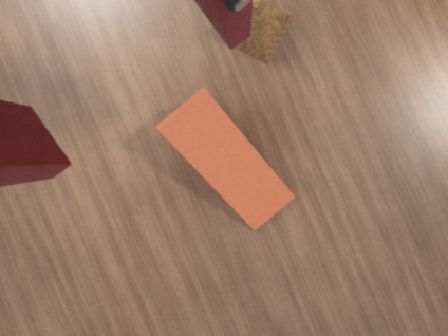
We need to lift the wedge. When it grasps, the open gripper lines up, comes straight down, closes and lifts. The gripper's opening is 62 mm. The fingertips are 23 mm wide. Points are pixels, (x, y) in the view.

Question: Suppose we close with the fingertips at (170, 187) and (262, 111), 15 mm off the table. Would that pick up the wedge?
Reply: Yes.
